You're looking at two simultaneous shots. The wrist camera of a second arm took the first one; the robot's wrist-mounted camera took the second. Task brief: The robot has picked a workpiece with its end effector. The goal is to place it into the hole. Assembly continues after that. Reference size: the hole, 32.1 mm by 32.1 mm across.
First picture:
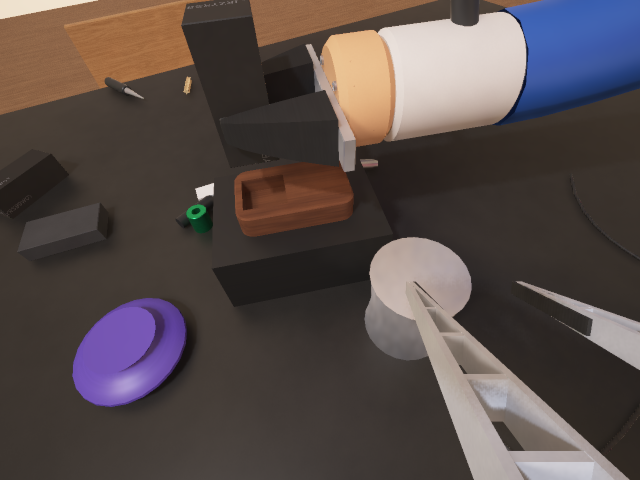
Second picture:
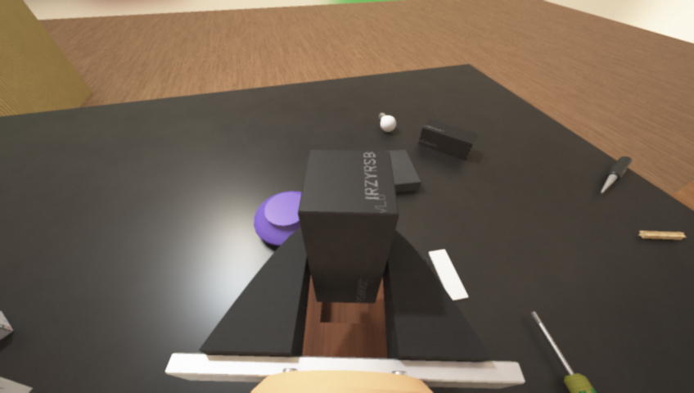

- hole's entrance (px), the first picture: (263, 191)
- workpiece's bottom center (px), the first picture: (253, 149)
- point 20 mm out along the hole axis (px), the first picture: (258, 169)
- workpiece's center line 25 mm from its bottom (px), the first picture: (244, 114)
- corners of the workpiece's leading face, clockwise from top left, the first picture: (230, 140), (274, 133), (279, 159), (231, 167)
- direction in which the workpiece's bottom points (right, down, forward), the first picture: [0.06, 0.63, 0.78]
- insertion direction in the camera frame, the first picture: [0.06, 0.62, 0.78]
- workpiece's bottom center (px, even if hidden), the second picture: (346, 275)
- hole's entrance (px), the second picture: (345, 297)
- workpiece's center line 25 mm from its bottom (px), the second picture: (347, 253)
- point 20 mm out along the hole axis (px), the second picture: (345, 285)
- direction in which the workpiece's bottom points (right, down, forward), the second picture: [-0.01, 0.67, 0.74]
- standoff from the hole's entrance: 36 mm
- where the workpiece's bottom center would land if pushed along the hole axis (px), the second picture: (346, 298)
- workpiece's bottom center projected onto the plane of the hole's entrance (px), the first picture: (264, 191)
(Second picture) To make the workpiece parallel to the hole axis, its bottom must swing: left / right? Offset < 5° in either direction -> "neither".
neither
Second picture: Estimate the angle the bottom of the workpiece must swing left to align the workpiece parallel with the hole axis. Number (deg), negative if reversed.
0
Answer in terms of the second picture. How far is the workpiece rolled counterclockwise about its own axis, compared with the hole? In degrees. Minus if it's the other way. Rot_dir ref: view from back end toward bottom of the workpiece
0
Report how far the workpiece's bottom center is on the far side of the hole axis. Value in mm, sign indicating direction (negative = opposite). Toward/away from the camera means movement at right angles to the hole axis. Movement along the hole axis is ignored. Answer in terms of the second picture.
-1
